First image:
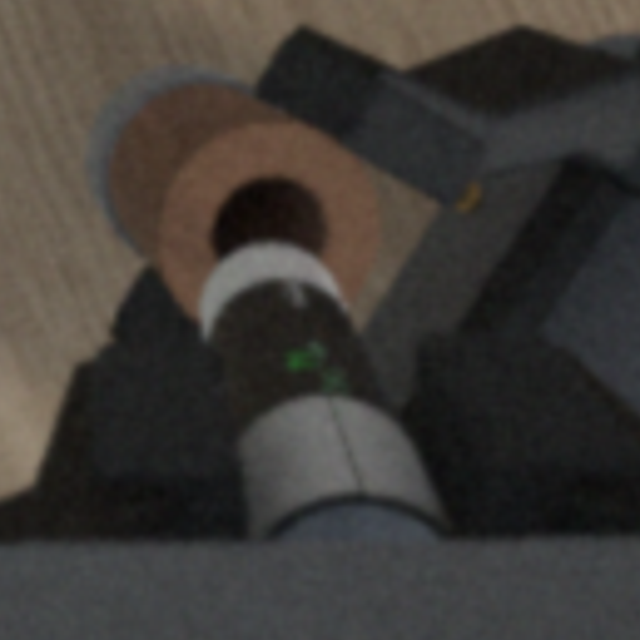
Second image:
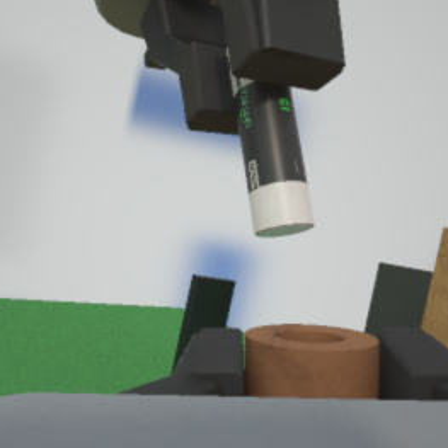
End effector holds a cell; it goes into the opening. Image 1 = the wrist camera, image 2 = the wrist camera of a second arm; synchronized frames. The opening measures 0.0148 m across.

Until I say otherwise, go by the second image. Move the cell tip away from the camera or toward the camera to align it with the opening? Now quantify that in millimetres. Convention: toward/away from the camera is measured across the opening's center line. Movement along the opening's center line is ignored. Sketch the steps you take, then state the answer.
The second image: tip at [284, 231], opening at [309, 335]
The first image: tip at [269, 307], opening at [270, 234]
Let g be the gap along the axis, d the offset away from the second image's camera, and s the offset to the right in the second image
s ≈ -5.6 mm
In the second image it looks 23.9 mm out along the axis: 0.98 g + 0.19 d + 0.01 s = 23.9
In the first image it looks 4.9 mm out along the axis: 0.39 g - 0.92 d - 0.06 s = 4.9
Solving: g = 23.5 mm, d = 5.0 mm
Answer: toward, 5.0 mm

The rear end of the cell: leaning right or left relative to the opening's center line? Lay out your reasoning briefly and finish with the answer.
Tip at [284, 231]
30 mm back along its center line: [265, 115]
If it were straight, that would be at [284, 107]
The difference has a component of 19.5 px left
At about 4.16 px/mm, that's 19.5 / 4.16 = 4.7 mm
Its rear end leans asin(4.7 / 30) = 9° that way, so its tip points right
Answer: left

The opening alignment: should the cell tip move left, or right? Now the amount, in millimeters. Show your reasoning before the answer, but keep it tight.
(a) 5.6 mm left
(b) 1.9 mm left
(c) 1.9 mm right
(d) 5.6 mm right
Tip at [284, 231], opening at [309, 335]
Gap along the axis ≈ 23.3 mm
Pushed straight in, it lands at [284, 329]
Its miss has a component of 24.9 px left
Scale that way ≈ 4.48 px/mm
Offset = 24.9 / 4.48 = 5.6 mm
Answer: d

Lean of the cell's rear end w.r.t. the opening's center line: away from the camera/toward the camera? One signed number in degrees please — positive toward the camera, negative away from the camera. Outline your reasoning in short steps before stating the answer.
If it were straight, the cell would be seen about 93° from end-on
It's seen about 100° from end-on
Its rear end leans 100 - 93 = 7° away from the camera, so its tip points toward the camera
Answer: -7
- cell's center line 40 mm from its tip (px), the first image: [332, 512]
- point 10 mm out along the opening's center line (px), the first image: [296, 256]
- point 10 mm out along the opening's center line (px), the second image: [309, 290]
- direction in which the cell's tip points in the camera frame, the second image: [0.12, 0.98, -0.17]
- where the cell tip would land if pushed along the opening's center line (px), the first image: [211, 247]

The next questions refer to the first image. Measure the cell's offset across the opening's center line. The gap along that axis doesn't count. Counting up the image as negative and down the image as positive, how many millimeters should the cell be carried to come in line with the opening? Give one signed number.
-1.5 mm

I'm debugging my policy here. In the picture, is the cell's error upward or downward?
Downward

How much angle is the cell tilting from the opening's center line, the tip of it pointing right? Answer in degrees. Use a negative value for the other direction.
11
